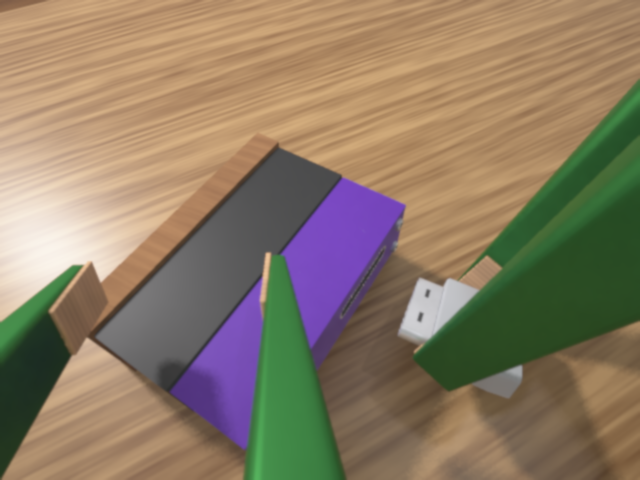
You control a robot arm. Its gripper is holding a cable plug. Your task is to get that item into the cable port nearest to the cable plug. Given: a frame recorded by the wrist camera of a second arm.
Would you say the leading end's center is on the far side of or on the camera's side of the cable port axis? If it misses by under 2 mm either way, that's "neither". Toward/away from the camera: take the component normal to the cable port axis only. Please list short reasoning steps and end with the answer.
Leading end at [409, 304], cable port at [364, 280]
Gap along the axis ≈ 17.5 mm
Pushed straight in, it lands at [364, 280]
Its miss has a component of 0.0 px towards the camera
Scale that way ≈ 0.54 px/mm
Offset = 0.0 / 0.54 = 0.0 mm
=> neither
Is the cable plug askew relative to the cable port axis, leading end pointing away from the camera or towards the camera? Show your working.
If it were straight, the cable plug would be seen about 86° from end-on
It's seen about 92° from end-on
Its back end leans 92 - 86 = 6° away from the camera, so its leading end points towards the camera
=> Towards
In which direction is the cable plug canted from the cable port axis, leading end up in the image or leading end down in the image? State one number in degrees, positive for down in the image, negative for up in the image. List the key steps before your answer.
Leading end at [409, 304]
10 mm back along its center line: [437, 316]
If it were straight, that would be at [436, 318]
The difference has a component of 2.6 px up in the image
At about 2.99 px/mm, that's 2.6 / 2.99 = 0.9 mm
Its back end leans asin(0.9 / 10) = 5° that way, so its leading end points down in the image
=> 5
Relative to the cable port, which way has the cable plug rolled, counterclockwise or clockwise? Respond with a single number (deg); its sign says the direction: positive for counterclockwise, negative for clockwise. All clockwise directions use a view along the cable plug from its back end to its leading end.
-25
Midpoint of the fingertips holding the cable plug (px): [451, 330]
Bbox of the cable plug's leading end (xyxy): [397, 277, 418, 335]
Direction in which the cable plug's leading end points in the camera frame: [-0.90, -0.37, 0.22]
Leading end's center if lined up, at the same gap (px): [409, 304]
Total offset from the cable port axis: 0.0 mm
